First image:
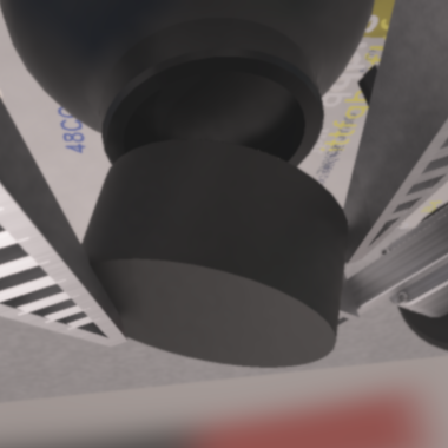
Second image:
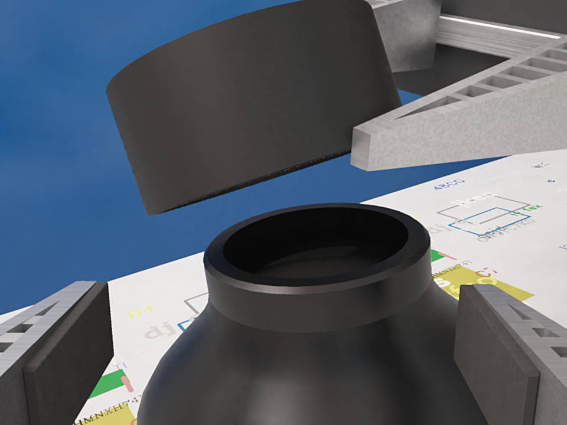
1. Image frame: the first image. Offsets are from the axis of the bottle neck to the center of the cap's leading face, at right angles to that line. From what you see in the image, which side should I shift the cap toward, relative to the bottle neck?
The right

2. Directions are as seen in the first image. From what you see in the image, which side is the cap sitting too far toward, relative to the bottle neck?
The left

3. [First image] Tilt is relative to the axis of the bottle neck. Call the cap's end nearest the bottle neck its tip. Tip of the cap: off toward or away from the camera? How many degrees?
Away, 2°

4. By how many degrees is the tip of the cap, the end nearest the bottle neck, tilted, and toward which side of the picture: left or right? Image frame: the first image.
19° to the right

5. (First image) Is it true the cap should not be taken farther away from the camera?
Yes
